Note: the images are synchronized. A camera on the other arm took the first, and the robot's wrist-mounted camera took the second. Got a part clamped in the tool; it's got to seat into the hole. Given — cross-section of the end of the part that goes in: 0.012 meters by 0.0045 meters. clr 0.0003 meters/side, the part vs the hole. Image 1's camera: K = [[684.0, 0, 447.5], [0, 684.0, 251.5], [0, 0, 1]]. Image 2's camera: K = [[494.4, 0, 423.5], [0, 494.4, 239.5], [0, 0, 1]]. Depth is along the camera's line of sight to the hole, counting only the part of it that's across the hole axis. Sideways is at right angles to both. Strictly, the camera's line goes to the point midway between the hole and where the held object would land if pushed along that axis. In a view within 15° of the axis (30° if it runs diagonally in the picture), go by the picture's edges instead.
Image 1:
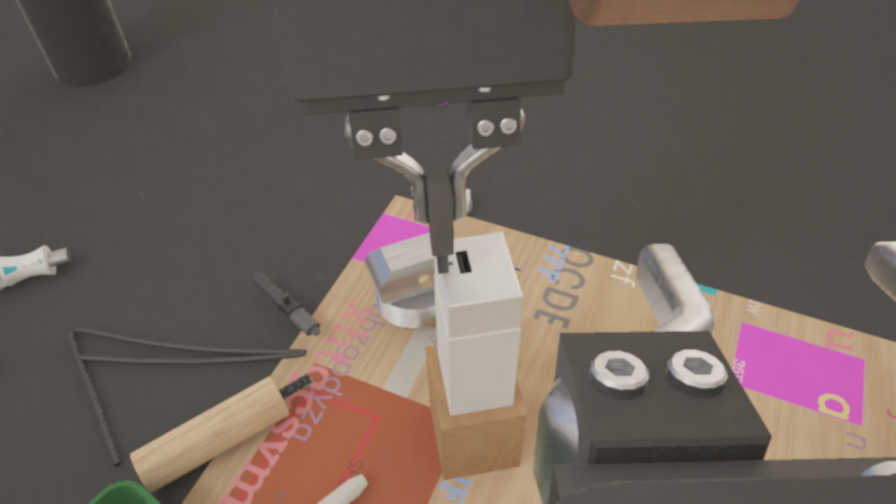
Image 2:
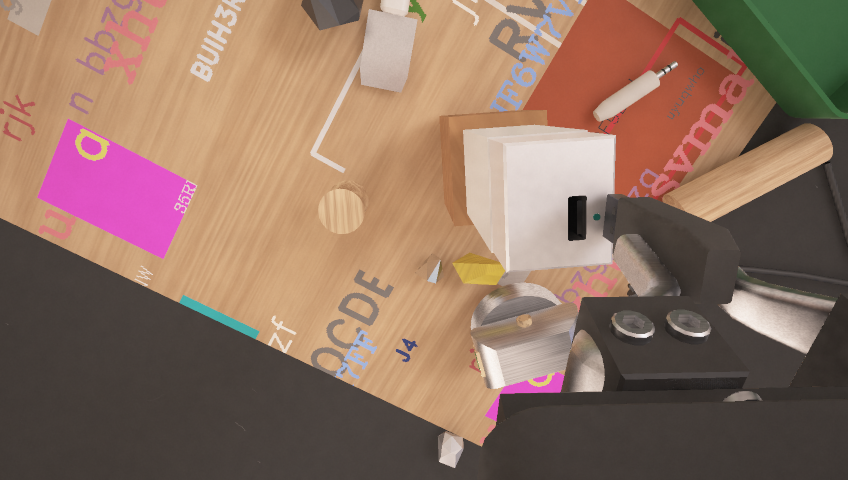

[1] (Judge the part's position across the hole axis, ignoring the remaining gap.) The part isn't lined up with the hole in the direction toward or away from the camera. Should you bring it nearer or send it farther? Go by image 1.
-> Farther
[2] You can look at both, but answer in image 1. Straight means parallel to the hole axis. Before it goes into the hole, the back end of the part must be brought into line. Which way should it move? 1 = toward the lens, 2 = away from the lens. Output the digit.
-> 1
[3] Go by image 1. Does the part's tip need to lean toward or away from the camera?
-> It needs to lean away from the camera.
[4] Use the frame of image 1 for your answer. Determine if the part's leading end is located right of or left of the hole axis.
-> Left
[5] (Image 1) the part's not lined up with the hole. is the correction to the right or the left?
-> to the right
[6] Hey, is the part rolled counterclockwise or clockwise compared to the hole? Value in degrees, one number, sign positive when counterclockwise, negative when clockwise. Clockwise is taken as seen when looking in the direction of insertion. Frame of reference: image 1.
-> -4.0
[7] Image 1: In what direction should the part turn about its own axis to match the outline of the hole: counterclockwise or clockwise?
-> Counterclockwise
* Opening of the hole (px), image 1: (463, 261)
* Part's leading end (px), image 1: (442, 263)
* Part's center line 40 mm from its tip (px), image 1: (439, 191)
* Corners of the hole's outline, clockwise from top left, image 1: (454, 251), (466, 250), (472, 272), (460, 274)
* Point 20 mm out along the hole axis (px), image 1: (463, 229)
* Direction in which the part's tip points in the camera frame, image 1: [0.02, 0.69, 0.73]
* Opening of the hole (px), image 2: (577, 218)
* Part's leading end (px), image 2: (612, 215)
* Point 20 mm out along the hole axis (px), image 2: (605, 235)
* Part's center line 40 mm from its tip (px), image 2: (693, 262)
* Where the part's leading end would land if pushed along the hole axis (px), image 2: (610, 214)
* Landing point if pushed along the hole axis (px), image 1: (442, 265)
